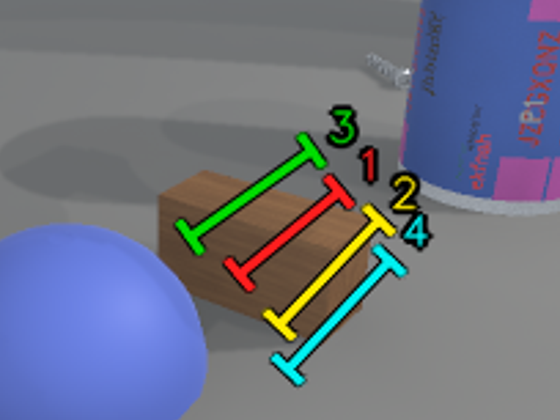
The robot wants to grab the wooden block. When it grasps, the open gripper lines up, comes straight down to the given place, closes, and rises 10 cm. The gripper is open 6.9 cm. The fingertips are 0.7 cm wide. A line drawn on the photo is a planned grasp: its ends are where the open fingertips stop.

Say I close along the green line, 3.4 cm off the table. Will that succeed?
No
